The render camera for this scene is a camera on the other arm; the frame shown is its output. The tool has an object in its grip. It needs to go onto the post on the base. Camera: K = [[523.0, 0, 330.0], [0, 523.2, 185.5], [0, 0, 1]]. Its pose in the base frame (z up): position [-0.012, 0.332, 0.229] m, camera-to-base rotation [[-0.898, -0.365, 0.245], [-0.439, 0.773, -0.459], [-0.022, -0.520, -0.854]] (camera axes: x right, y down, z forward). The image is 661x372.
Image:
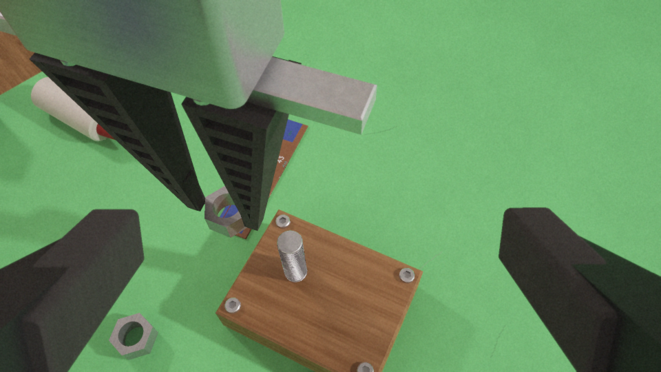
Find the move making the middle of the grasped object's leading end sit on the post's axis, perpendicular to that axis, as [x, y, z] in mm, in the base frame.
[-24.5, -1.5, 0.0]
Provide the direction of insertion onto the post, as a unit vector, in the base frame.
[0.00, 0.00, -1.00]
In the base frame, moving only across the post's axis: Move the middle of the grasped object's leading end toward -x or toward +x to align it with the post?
-x
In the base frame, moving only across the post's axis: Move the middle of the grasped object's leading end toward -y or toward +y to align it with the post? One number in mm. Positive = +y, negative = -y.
-1
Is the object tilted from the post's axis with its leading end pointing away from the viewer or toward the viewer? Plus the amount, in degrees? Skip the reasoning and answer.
toward, 2°
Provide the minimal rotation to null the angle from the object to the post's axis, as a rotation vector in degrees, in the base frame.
[-1, -2, 0]
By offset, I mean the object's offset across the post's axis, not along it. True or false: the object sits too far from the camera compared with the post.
True
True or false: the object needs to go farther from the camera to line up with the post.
False
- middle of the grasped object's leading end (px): [231, 216]
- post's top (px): [289, 241]
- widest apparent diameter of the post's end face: 25 px
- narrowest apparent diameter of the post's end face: 23 px
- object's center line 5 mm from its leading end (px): [228, 210]
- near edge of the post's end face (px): [293, 252]
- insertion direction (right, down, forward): [0.02, 0.52, 0.85]
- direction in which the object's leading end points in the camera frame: [0.04, 0.55, 0.84]
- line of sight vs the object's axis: 32°
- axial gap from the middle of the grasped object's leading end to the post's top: 3 mm
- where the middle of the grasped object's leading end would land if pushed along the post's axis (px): [232, 220]
